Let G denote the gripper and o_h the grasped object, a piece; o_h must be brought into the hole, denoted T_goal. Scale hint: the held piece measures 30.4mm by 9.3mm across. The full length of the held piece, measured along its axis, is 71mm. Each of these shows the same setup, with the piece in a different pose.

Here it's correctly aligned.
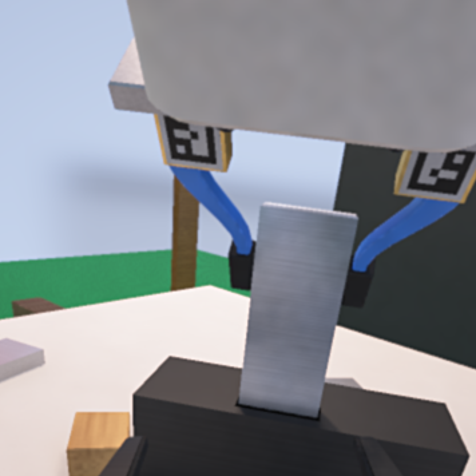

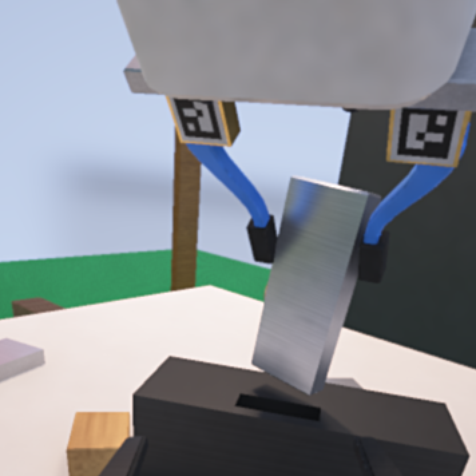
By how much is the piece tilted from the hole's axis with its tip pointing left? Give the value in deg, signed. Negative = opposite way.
+4.8
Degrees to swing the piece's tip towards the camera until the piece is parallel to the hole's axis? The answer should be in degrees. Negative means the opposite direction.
+0.1
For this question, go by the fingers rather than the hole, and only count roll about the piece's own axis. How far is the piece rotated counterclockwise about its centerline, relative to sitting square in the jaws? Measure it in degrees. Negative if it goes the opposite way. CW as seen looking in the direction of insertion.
-17.2
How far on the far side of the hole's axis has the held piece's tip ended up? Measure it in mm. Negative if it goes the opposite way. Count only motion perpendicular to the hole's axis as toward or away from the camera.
+11.2
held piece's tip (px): (285, 377)
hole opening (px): (278, 406)

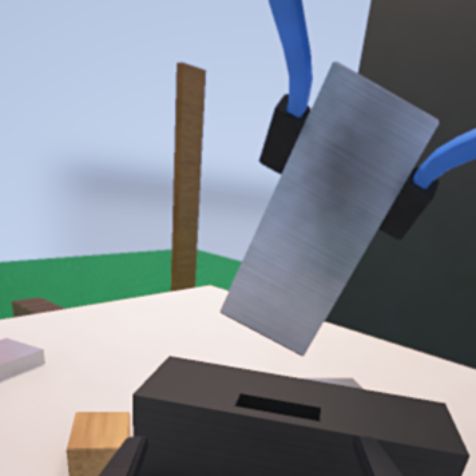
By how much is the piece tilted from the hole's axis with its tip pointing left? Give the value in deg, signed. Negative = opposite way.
+19.4
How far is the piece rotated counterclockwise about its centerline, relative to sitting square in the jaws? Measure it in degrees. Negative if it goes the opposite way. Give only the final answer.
0.0
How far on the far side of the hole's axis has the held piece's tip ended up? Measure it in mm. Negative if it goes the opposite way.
-14.3
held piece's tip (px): (263, 331)
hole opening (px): (278, 406)

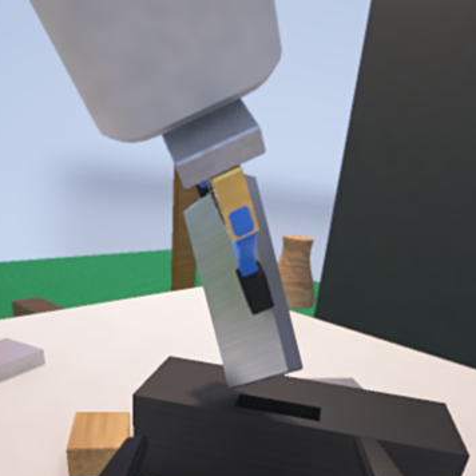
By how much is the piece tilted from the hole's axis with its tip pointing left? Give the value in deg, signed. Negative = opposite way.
-22.7
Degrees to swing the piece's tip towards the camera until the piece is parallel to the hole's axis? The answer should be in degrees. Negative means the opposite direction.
-24.9
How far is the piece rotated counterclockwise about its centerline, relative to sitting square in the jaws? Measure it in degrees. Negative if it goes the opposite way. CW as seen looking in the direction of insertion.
+35.5
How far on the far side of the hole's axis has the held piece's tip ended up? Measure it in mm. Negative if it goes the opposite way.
-1.3
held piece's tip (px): (265, 379)
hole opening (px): (278, 406)

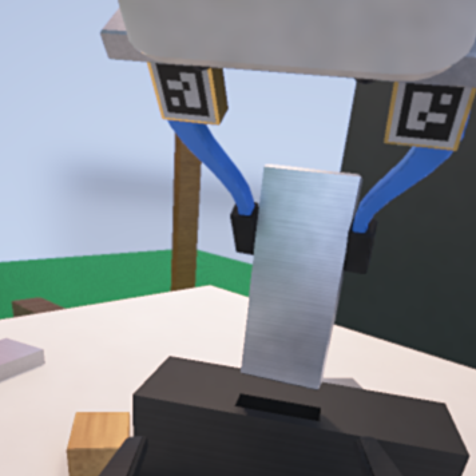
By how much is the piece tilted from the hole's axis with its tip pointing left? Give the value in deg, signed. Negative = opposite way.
0.0
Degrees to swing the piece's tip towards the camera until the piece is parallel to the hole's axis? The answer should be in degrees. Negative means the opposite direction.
-3.2
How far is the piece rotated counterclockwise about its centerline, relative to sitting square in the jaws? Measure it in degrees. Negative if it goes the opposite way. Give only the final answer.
0.0
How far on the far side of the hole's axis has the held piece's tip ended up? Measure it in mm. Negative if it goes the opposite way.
+2.5
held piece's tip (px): (281, 378)
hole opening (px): (278, 406)

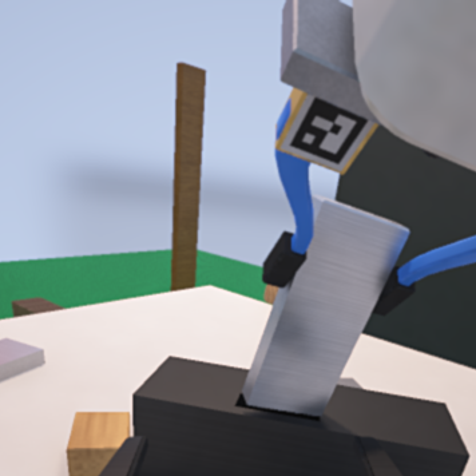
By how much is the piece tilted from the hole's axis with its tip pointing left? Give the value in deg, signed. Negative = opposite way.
+12.1
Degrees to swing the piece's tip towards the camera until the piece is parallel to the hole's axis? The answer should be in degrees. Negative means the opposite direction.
+1.5
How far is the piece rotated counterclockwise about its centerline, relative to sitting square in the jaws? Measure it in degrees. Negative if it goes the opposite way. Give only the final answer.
+1.6
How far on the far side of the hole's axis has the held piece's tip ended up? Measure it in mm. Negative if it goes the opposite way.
-4.5
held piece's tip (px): (281, 405)
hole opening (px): (278, 406)

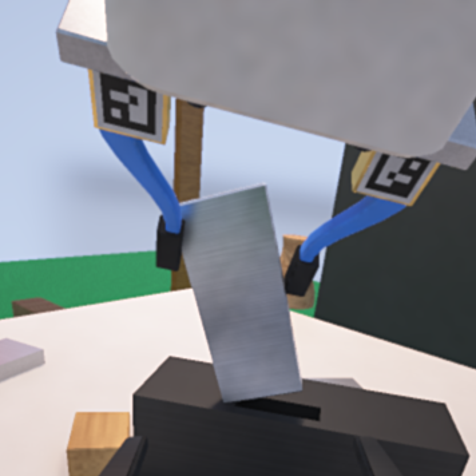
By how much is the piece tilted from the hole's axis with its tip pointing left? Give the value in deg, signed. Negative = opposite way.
-18.8
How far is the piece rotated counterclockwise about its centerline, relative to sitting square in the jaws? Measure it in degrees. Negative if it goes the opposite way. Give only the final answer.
-10.2
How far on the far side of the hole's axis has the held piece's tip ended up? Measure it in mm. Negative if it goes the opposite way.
+0.4
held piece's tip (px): (263, 392)
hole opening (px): (278, 406)

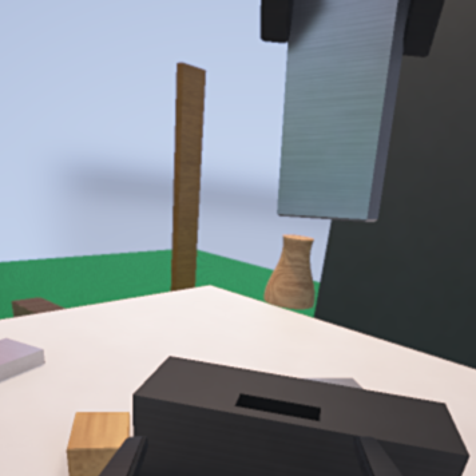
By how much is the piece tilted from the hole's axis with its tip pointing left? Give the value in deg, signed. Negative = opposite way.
-4.3
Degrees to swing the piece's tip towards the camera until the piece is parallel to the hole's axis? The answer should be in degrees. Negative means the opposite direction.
-3.1
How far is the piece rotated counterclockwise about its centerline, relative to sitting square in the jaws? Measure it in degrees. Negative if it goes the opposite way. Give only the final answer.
-24.0
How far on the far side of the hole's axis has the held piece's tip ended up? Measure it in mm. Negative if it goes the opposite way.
-0.8
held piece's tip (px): (325, 218)
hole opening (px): (278, 406)
